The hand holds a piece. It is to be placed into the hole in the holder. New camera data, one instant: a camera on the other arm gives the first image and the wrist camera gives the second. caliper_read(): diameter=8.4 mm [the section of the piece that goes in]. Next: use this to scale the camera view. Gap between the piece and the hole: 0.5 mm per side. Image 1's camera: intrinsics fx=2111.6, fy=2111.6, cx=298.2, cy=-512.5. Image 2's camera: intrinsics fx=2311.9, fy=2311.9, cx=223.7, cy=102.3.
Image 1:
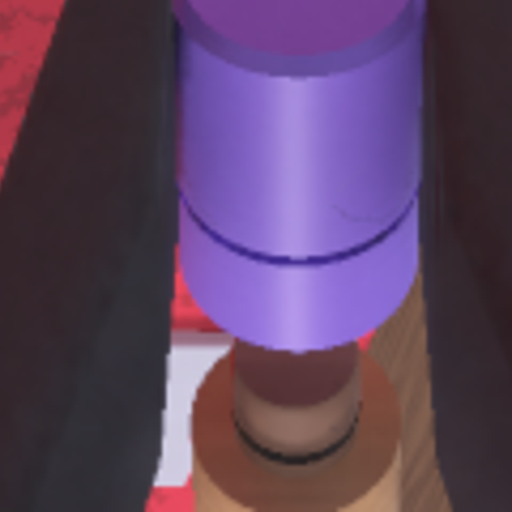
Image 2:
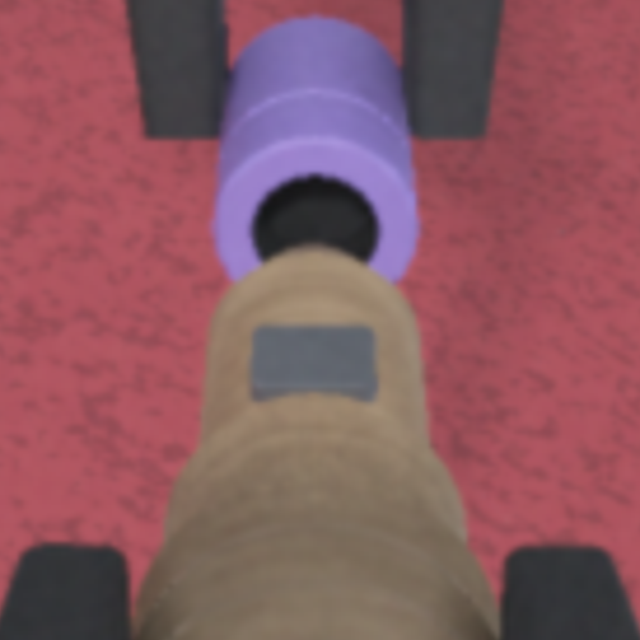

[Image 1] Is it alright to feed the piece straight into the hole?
Yes. It's lined up and straight, so guide it straight in.
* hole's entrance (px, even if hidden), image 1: (298, 251)
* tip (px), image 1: (295, 352)
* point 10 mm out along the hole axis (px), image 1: (298, 354)
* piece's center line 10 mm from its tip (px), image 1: (296, 448)
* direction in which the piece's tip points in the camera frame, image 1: [0.00, -0.85, -0.52]
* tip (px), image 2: (312, 297)
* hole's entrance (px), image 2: (315, 231)
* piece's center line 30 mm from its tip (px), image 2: (314, 552)
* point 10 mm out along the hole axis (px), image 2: (315, 298)
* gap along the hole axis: 9.8 mm
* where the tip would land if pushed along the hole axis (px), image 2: (312, 231)
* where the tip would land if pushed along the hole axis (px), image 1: (295, 252)

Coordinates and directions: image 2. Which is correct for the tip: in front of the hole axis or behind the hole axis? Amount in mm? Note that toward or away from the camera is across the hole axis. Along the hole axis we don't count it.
0.0 mm

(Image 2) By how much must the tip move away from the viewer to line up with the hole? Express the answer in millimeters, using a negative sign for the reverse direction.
0.0
